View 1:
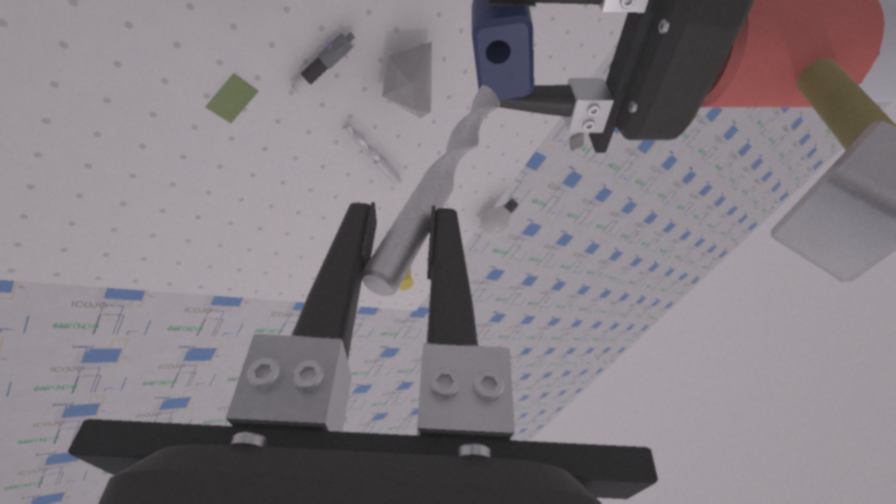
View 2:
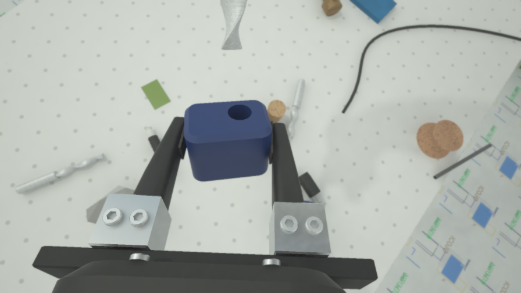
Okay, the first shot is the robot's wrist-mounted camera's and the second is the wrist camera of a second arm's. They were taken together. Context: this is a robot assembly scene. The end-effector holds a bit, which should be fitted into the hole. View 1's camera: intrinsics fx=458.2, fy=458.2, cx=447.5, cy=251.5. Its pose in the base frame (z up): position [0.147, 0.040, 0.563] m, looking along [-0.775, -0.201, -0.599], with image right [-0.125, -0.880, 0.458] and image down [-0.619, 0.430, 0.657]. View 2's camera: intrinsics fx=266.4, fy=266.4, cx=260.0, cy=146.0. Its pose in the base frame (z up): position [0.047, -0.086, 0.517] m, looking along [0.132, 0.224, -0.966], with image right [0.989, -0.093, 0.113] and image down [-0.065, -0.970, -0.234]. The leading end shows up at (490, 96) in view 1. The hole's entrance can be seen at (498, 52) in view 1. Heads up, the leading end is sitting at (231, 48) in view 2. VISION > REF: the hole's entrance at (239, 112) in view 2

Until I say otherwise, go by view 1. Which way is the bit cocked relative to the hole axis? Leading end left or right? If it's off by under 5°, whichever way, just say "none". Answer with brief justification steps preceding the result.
Leading end at (490, 96)
50 mm back along its center line: (439, 180)
If it were straight, that would be at (495, 193)
The difference has a component of 54.3 px left
At about 3.38 px/mm, that's 54.3 / 3.38 = 16.1 mm
Its tail end leans asin(16.1 / 50) = 19° that way, so its leading end points right
Final answer: right
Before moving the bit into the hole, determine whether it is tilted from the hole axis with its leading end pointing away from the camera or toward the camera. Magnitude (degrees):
away, 5°
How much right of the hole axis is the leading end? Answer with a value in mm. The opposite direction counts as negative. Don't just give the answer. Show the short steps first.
Leading end at (490, 96), hole at (498, 52)
Gap along the axis ≈ 25.8 mm
Pushed straight in, it lands at (488, 59)
Its miss has a component of 9.8 px left
Scale that way ≈ 2.56 px/mm
Offset = 9.8 / 2.56 = 3.8 mm
Final answer: -3.8
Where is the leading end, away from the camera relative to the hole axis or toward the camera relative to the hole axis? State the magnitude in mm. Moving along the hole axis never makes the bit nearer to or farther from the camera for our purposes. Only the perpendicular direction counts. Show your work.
View 1: leading end at (490, 96), hole at (498, 52)
View 2: leading end at (231, 48), hole at (239, 112)
Let g be the gap along the axis, d the offset away from view 1's camera, and s the offset to the right in view 1
s ≈ -3.8 mm
In view 1 it looks 14.2 mm out along the axis: 0.47 g + 0.88 d + 0.02 s = 14.2
In view 2 it looks 22.0 mm out along the axis: 0.77 g - 0.06 d - 0.64 s = 22.0
Solving: g = 25.6 mm, d = 2.5 mm
Final answer: away, 2.5 mm
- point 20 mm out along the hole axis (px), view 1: (500, 80)
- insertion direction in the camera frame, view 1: [0.03, -0.78, 0.62]
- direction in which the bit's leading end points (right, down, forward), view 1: [0.36, -0.71, 0.61]
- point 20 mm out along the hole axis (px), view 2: (239, 69)
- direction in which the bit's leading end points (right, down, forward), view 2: [-0.08, 0.88, 0.47]
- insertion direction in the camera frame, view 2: [-0.05, 0.68, 0.73]
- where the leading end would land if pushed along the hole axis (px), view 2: (233, 106)
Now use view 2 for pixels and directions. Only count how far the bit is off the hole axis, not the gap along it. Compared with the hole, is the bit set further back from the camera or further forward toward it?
Further back
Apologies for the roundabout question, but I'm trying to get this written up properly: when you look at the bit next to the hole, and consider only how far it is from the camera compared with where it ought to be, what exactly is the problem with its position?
It's too far from the camera
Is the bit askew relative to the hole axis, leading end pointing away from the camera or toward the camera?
toward
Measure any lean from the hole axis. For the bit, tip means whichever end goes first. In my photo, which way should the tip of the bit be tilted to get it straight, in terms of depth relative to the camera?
Away from the camera
